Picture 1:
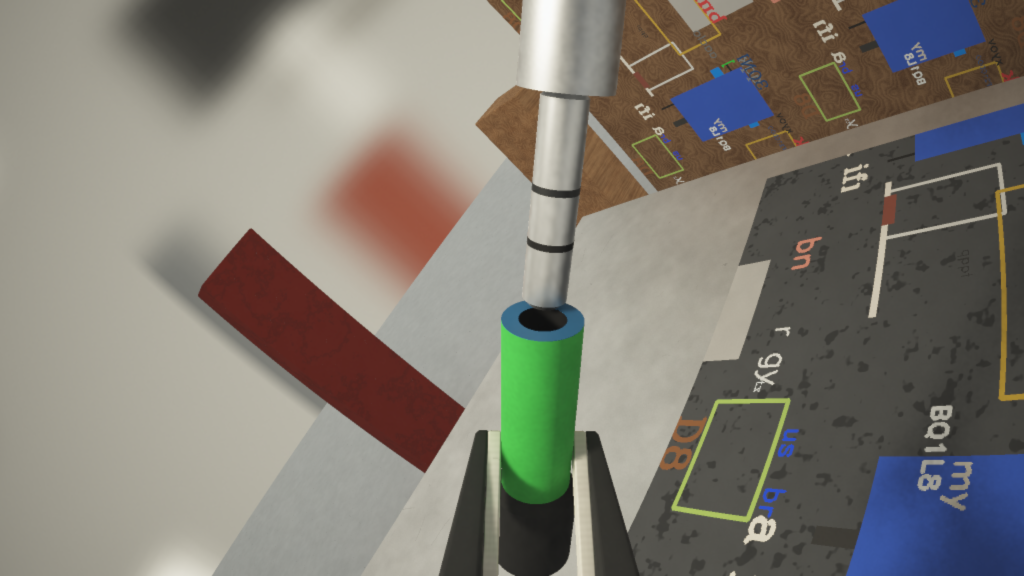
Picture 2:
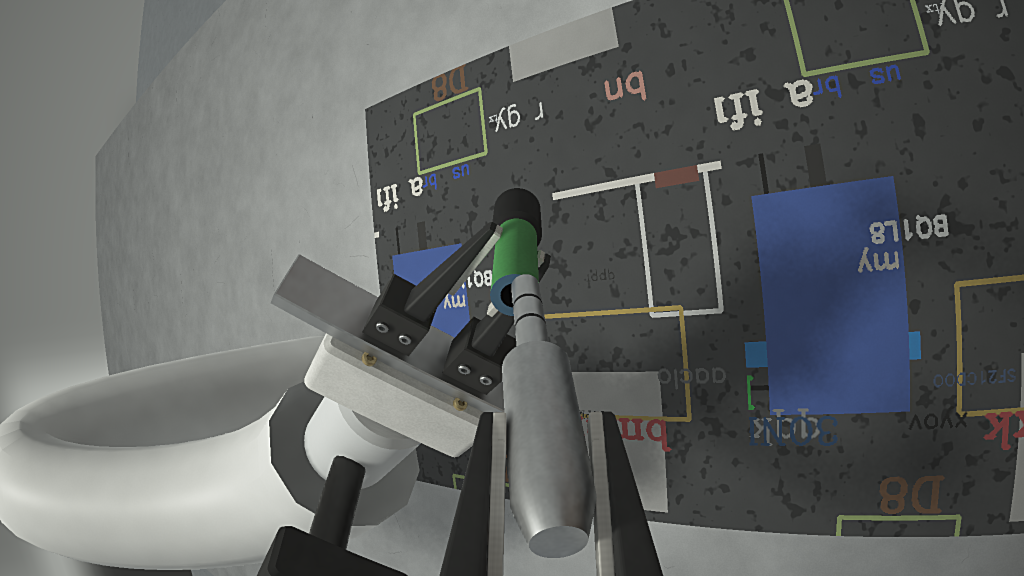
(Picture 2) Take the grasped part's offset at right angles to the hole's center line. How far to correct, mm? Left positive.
2.3 mm

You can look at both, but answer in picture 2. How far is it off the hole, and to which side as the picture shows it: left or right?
2.3 mm to the right

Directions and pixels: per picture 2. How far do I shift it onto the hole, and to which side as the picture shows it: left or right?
2.3 mm to the left

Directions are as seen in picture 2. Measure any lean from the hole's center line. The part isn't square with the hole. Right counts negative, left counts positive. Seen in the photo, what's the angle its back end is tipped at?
-4°

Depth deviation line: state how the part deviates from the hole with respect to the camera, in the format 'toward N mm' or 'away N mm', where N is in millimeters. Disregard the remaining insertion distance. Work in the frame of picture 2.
toward 3.2 mm

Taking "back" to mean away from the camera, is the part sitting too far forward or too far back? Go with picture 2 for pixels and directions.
too far forward

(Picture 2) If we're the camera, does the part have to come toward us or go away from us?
away from us
